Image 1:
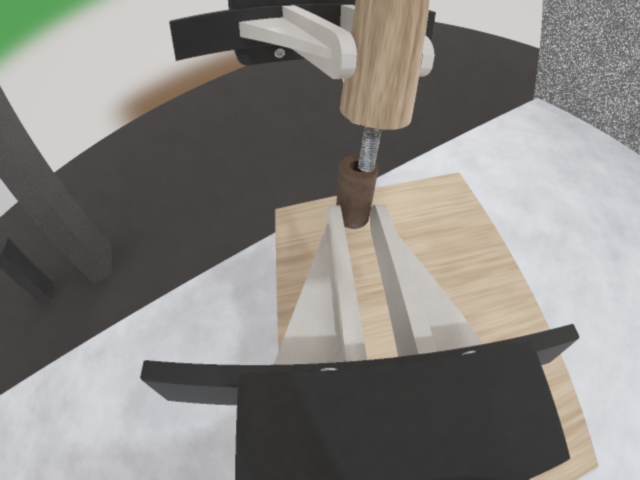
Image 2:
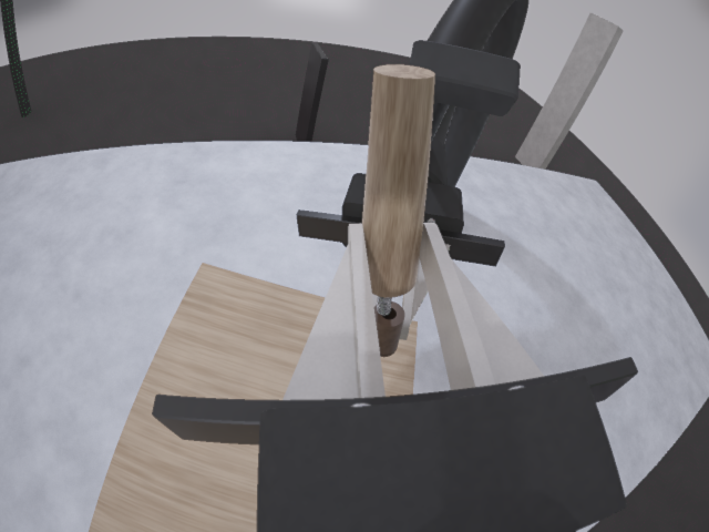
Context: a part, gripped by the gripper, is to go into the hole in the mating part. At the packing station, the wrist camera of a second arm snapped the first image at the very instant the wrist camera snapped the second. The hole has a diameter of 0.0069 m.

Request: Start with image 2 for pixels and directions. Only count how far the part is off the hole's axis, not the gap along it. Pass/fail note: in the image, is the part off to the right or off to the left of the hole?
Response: Off to the left

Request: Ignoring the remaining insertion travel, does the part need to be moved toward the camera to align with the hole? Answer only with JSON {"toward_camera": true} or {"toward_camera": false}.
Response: {"toward_camera": true}

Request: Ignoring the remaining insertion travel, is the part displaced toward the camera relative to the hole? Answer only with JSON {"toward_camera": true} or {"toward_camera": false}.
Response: {"toward_camera": false}

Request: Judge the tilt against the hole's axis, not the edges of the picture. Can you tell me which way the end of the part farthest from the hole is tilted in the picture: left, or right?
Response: Left

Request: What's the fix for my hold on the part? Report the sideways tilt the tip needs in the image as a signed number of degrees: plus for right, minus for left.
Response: -2°

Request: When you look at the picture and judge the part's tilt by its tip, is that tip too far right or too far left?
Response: The tip is too far right.
